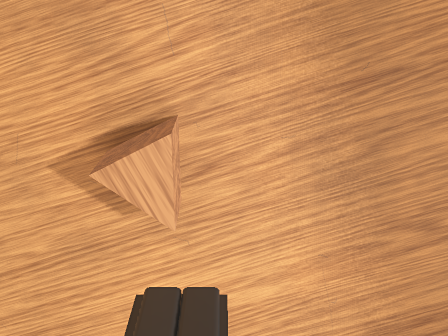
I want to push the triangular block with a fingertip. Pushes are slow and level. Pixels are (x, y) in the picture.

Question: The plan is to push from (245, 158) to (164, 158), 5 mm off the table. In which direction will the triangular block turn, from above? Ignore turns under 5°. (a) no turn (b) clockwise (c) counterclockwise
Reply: a
